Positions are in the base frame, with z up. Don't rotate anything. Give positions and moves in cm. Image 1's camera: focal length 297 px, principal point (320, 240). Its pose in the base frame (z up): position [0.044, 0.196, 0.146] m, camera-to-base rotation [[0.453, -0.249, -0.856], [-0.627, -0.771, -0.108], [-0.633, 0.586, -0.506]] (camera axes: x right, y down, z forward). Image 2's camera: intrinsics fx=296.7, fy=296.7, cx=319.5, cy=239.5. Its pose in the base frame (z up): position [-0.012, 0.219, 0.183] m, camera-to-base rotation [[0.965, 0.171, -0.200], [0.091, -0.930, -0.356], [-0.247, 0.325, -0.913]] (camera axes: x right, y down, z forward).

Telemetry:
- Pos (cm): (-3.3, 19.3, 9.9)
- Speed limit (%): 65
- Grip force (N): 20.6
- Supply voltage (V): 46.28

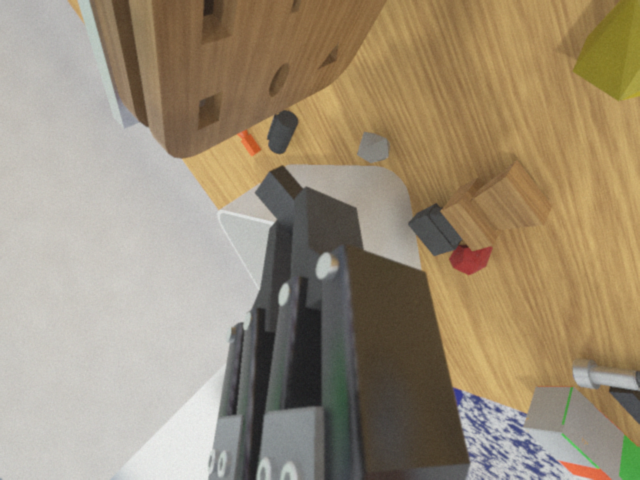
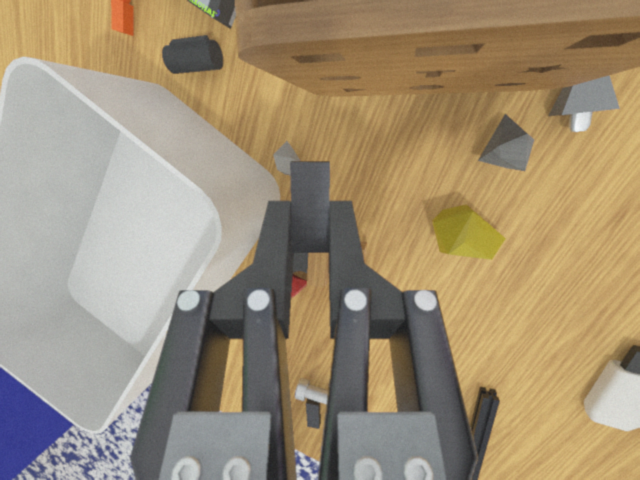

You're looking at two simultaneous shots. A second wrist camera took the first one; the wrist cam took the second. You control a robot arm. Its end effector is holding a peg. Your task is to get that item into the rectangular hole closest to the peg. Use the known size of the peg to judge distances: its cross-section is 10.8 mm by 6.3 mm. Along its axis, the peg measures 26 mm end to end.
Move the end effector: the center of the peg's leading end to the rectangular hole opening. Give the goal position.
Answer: (-3.3, 21.8, 10.0)
